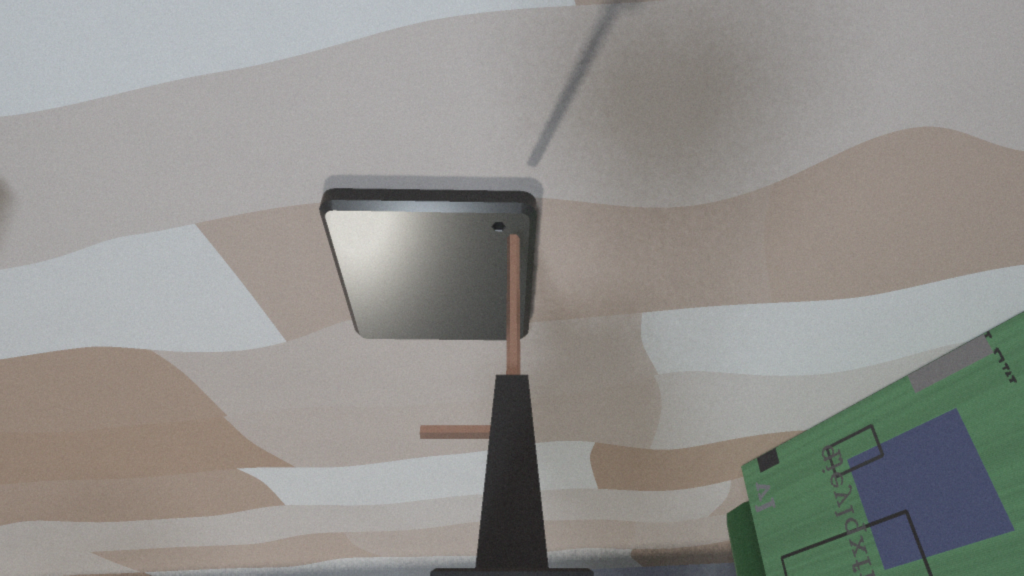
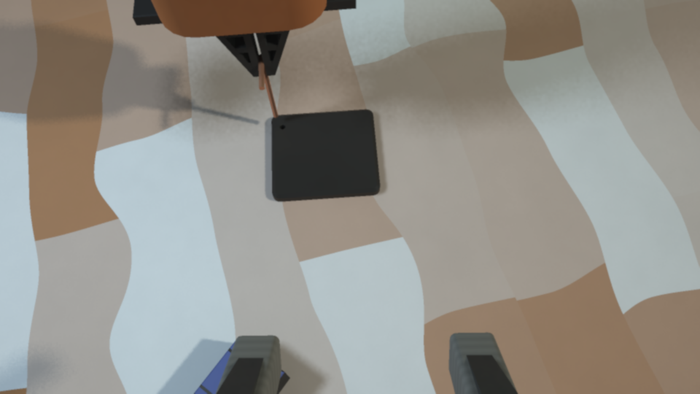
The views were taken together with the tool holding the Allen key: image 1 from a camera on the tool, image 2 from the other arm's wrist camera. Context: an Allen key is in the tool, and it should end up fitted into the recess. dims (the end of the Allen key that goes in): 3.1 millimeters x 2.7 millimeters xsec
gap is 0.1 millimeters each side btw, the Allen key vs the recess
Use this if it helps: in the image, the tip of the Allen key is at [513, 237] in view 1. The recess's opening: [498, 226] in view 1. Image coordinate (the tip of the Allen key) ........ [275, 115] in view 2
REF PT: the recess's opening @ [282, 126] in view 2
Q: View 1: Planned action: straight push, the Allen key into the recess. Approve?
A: Not yet. Shift the Allen key 3.8 mm left and 3.0 mm away from the camera. Then guide it straight in.
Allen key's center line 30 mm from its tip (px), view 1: [513, 335]
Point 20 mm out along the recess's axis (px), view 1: [497, 285]
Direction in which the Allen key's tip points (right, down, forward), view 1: [0.00, -0.78, 0.62]
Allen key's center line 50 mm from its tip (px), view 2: [262, 62]
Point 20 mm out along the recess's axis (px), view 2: [278, 108]
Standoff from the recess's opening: 6.6 mm
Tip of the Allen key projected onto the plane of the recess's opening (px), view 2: [277, 121]
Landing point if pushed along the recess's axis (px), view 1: [513, 218]
